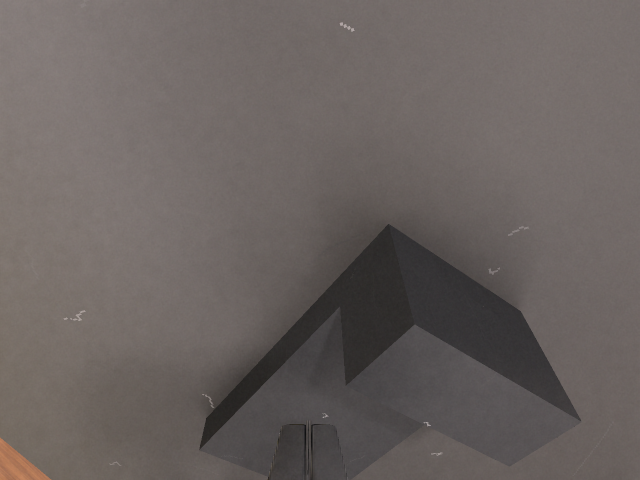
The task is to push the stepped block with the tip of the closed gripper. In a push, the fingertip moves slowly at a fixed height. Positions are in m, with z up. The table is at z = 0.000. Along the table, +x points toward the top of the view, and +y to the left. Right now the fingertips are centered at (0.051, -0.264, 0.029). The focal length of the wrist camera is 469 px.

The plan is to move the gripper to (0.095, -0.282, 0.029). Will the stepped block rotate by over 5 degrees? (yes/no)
yes

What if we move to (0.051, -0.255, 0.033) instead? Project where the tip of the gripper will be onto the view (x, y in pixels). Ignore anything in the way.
(275, 454)

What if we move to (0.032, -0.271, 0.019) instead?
(329, 447)

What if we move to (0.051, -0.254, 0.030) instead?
(271, 443)

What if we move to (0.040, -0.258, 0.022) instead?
(289, 441)
